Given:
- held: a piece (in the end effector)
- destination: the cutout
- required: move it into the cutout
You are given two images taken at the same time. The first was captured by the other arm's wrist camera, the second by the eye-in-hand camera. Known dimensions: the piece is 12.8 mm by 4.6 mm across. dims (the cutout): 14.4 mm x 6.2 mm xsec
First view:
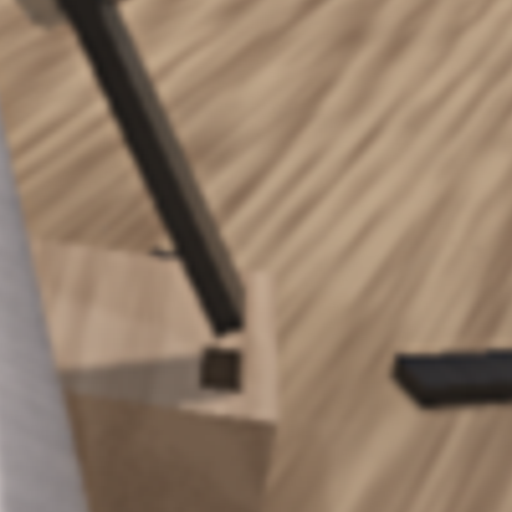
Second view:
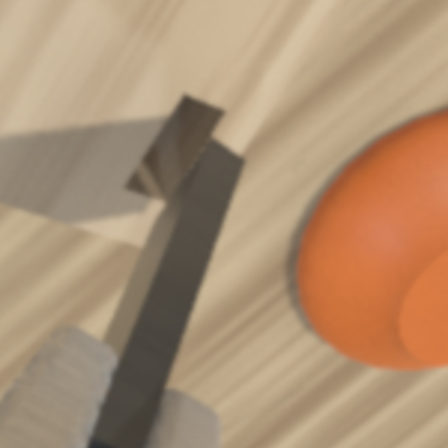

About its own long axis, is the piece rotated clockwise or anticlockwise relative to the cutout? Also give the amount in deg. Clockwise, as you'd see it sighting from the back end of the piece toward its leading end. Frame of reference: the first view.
0 degrees

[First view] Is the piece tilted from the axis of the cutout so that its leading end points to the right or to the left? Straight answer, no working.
Right

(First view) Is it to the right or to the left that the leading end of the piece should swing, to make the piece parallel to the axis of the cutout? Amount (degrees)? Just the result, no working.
31 degrees left

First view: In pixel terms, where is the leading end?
[231, 314]

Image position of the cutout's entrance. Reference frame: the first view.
[221, 368]

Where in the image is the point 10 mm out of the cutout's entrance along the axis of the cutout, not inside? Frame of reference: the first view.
[232, 306]

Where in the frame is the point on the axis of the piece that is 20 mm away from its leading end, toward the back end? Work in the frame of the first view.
[177, 195]

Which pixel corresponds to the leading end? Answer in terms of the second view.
[200, 189]

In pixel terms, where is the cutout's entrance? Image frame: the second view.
[174, 149]

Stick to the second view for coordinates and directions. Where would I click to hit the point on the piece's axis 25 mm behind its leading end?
[160, 289]

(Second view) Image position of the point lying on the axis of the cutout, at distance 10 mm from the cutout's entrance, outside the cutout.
[201, 203]

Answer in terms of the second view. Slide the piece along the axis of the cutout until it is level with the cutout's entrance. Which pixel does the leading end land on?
[177, 145]

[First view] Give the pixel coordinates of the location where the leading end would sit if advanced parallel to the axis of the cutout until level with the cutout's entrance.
[221, 366]
